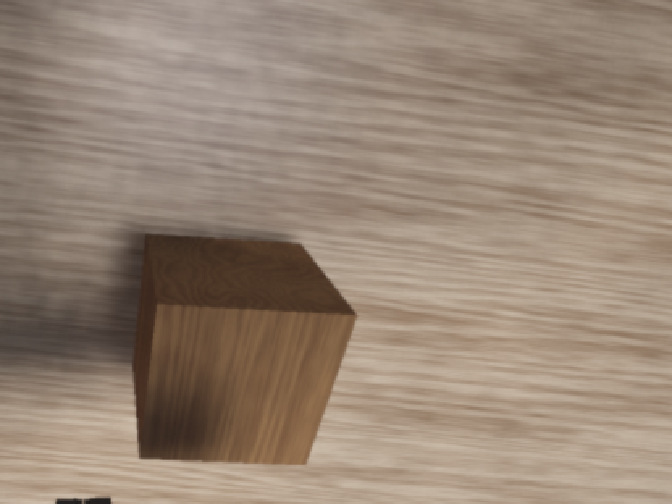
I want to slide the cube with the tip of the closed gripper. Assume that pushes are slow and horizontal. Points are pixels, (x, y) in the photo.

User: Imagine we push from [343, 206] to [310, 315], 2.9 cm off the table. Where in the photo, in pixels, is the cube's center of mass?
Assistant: [223, 346]

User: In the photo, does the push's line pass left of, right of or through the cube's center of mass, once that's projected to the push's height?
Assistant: Right of it

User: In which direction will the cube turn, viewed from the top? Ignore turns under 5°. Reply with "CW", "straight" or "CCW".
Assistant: CW
